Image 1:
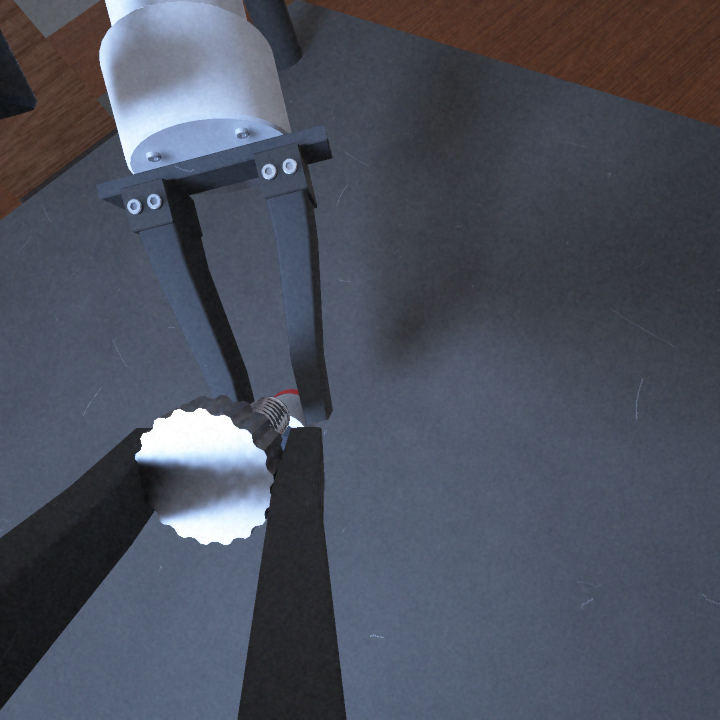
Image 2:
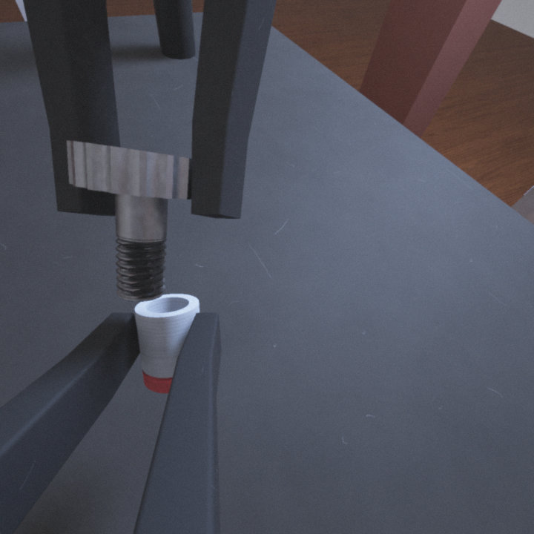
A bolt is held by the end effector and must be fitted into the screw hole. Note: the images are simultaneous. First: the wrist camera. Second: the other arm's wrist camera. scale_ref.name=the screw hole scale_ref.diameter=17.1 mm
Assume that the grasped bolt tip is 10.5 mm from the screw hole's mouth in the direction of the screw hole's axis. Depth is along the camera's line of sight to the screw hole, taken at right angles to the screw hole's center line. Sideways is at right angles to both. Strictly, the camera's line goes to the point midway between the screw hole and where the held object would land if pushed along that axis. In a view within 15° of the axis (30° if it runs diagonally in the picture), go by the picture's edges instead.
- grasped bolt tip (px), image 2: (141, 293)
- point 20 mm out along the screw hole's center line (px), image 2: (163, 257)
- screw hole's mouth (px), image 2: (167, 304)
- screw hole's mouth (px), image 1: (278, 442)
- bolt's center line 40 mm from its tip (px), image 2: (142, 175)

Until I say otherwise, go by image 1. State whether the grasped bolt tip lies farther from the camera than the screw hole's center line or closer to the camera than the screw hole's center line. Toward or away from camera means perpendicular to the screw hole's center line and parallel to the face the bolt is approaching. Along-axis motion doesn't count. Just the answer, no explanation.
closer
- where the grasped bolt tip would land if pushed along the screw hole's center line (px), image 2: (144, 320)
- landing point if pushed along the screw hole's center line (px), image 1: (276, 406)
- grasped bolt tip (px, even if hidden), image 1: (270, 415)
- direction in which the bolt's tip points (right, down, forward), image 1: [0.15, -0.21, 0.97]

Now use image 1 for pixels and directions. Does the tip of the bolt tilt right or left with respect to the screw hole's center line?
right

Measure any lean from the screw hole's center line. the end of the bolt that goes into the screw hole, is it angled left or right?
right
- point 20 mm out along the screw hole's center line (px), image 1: (266, 466)
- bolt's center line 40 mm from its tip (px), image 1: (216, 466)

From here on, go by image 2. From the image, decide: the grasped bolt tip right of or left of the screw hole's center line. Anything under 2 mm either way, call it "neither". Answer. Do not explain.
left

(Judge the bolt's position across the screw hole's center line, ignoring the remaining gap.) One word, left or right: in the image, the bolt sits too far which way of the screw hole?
left
